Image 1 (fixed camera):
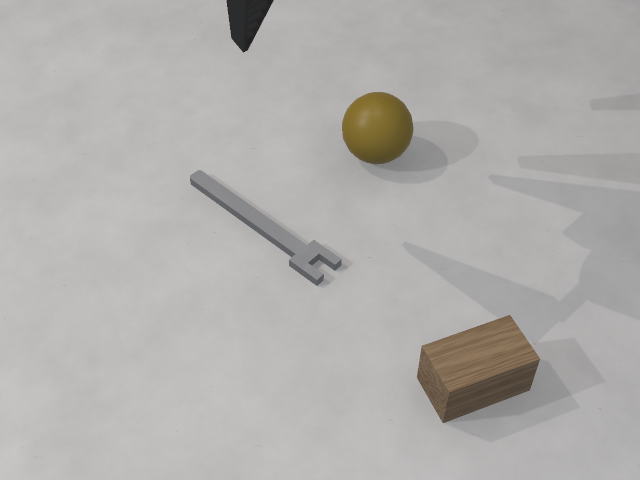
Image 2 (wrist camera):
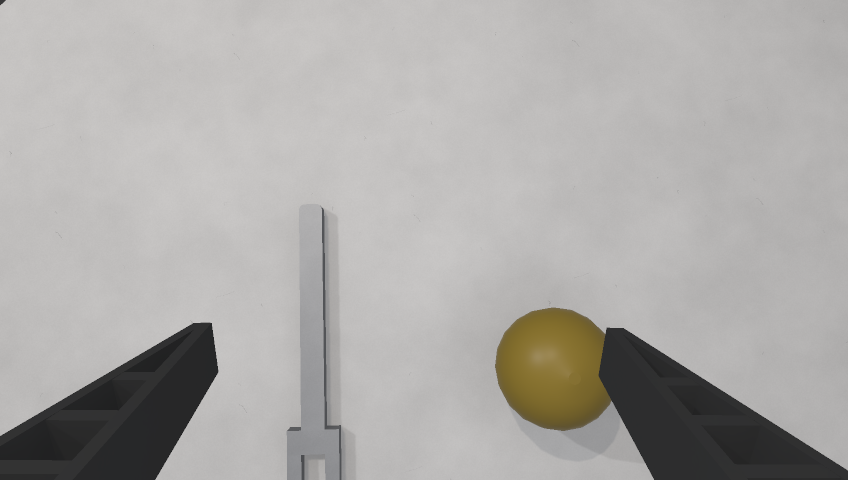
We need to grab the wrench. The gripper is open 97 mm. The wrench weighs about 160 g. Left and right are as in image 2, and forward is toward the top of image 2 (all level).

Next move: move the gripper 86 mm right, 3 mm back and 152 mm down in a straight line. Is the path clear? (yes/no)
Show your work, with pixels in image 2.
Path of the gripper's tip: (410, 350) to (564, 318)
Height above the table: 176 mm to 24 mm
Nothing is in the way.
Answer: yes
